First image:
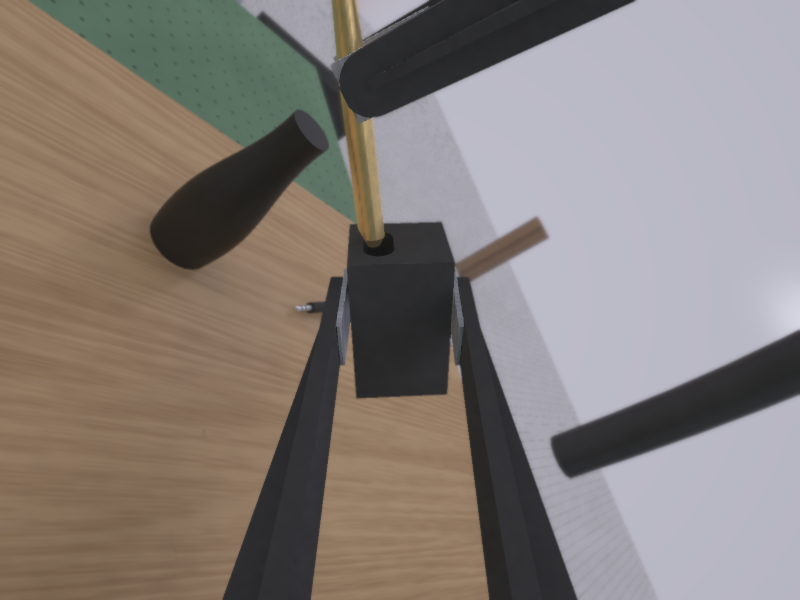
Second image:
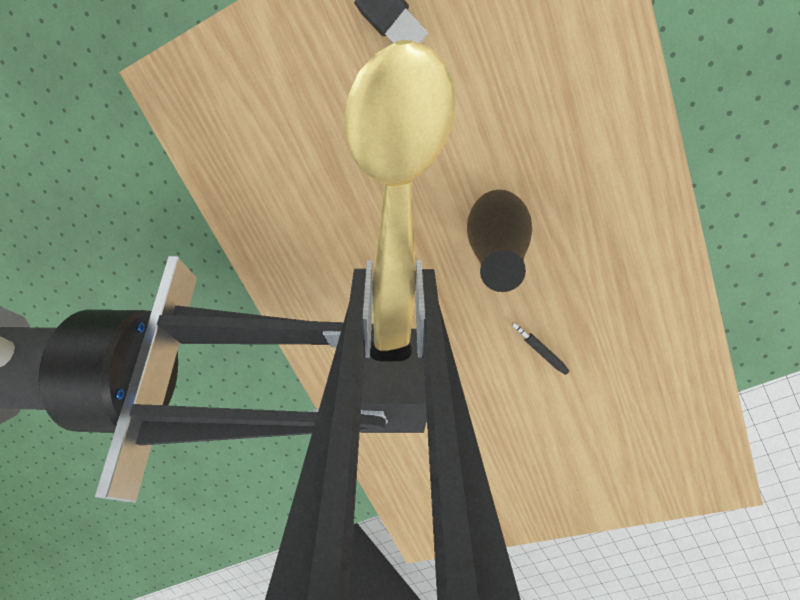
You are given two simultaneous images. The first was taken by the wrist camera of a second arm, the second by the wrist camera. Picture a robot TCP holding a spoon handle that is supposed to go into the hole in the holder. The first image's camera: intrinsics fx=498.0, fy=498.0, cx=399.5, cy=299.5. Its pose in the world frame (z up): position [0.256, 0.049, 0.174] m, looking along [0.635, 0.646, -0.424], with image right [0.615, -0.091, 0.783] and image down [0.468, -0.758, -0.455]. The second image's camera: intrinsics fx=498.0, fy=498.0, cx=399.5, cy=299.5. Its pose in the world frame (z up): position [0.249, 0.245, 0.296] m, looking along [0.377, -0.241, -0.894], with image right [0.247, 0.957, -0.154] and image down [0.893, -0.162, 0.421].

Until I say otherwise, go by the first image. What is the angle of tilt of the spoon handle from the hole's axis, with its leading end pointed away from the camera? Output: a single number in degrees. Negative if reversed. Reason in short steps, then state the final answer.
If it were straight, the spoon handle would be seen about 65° from end-on
It's seen about 66° from end-on
Its rear end leans 66 - 65 = 1° further from the camera, so its leading end points nearer to the camera
=> -1
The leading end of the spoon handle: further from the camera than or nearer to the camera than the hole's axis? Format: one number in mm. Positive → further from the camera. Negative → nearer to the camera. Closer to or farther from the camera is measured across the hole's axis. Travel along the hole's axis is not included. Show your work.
The first image: leading end at (372, 241), hole at (378, 243)
The second image: leading end at (392, 345), hole at (390, 349)
Let g be the gap along the axis, d the offset away from the first image's camera, and s the offset to the right in the first image
s ≈ -2.3 mm
In the first image it looks 0.7 mm out along the axis: 0.9 g + 0.43 d = 0.7
In the second image it looks 0.8 mm across the axis (right is positive): 1.0 d - 0.02 s = 0.8
Solving: g = 0.4 mm, d = 0.8 mm
=> +0.8
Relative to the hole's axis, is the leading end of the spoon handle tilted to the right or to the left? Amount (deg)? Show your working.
Leading end at (372, 241)
50 mm back along its center line: (354, 94)
If it were straight, that would be at (366, 94)
The difference has a component of 11.7 px to the left
At about 3.25 px/mm, that's 11.7 / 3.25 = 3.6 mm
Its rear end leans asin(3.6 / 50) = 4° that way, so its leading end points to the right
=> 4° right
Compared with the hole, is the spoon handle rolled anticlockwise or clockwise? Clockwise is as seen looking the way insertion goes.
anticlockwise
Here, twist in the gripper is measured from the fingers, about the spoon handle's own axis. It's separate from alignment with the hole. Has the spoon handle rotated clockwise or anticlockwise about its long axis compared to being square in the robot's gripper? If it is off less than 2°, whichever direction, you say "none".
anticlockwise
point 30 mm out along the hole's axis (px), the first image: (375, 160)
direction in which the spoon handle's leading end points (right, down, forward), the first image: [0.08, 0.85, 0.52]
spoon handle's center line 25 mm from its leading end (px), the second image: (392, 319)
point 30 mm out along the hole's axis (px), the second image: (389, 323)
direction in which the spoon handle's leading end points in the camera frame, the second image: [-0.03, 0.51, 0.86]
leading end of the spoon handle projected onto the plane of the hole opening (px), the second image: (392, 345)
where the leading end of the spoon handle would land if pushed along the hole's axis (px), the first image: (372, 242)
